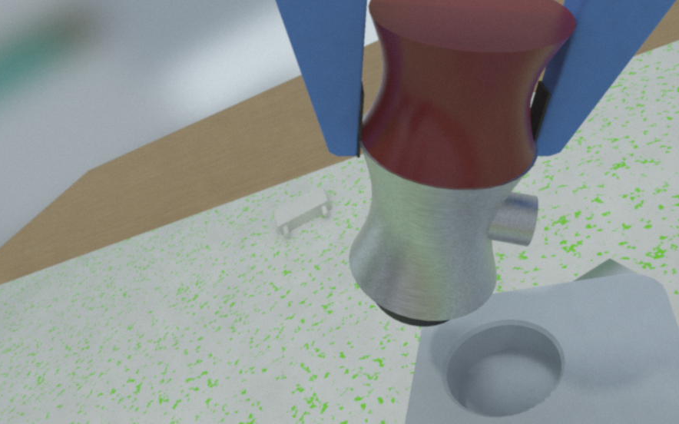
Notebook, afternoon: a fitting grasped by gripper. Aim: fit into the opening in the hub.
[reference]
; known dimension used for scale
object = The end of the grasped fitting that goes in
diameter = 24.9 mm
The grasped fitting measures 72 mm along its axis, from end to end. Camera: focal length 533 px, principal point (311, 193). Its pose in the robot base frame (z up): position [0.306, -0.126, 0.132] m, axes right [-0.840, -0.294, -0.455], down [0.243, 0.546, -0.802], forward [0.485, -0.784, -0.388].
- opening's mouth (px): (499, 364)
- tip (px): (416, 289)
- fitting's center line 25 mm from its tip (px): (430, 216)
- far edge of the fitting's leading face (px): (407, 256)
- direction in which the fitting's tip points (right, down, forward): [0.00, 0.78, 0.63]
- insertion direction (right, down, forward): [0.45, 0.80, 0.39]
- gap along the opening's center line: 22.6 mm
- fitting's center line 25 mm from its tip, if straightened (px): (377, 212)
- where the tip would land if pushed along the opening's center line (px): (447, 349)
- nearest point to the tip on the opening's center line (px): (469, 299)
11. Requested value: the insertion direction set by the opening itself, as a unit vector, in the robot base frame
[0.00, 0.00, -1.00]
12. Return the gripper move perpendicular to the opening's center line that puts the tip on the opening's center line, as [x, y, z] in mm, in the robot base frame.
[-14.2, 6.7, 0.0]
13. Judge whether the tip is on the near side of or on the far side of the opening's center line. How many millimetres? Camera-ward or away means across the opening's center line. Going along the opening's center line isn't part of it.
11.8 mm to the far side
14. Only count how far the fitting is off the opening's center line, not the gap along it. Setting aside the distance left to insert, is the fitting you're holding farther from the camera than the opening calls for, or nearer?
Farther
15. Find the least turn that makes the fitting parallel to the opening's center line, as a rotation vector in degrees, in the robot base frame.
[4, 30, 0]
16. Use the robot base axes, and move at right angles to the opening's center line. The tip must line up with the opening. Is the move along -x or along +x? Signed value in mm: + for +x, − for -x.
-14.2
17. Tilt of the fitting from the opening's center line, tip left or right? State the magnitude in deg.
25° left
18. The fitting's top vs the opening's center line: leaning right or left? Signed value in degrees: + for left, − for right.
-25
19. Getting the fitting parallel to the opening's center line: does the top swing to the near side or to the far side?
far side
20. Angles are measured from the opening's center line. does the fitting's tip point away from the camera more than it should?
yes
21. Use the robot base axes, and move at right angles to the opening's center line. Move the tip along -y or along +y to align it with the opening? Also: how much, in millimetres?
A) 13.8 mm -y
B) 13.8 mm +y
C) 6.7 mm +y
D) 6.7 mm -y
C
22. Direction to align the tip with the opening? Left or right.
right
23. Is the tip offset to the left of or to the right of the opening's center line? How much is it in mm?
10.4 mm left
